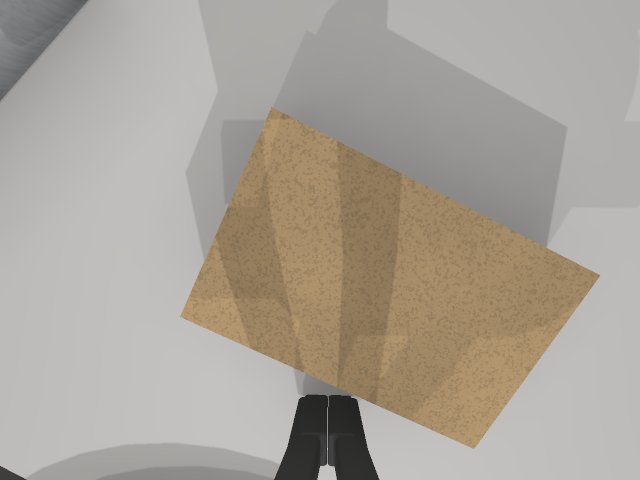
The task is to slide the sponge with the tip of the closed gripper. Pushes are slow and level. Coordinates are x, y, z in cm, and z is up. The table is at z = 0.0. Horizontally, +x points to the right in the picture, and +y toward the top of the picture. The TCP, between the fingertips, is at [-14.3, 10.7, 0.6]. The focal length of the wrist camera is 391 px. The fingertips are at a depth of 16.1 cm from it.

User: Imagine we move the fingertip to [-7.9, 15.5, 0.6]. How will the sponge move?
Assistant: It slides, and turns counterclockwise by about 40° (seen from above).
